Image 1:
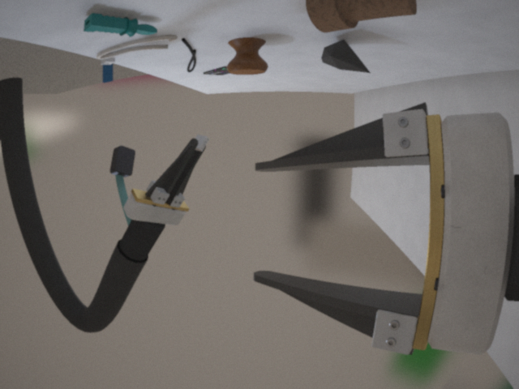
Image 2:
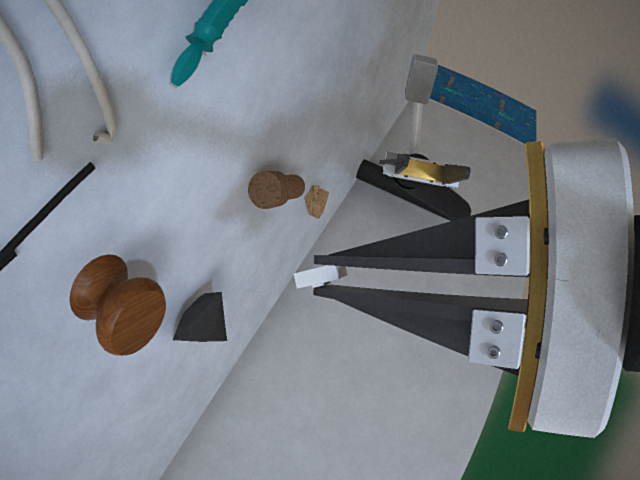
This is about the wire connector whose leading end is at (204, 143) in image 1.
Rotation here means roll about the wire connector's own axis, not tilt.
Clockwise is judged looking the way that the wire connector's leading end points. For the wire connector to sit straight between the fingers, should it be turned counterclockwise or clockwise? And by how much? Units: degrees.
15° clockwise
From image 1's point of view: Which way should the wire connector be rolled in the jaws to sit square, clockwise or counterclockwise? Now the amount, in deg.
15° counterclockwise
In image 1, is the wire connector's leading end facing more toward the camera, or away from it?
toward
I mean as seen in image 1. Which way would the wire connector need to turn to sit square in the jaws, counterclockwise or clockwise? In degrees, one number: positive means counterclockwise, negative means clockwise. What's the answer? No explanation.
15
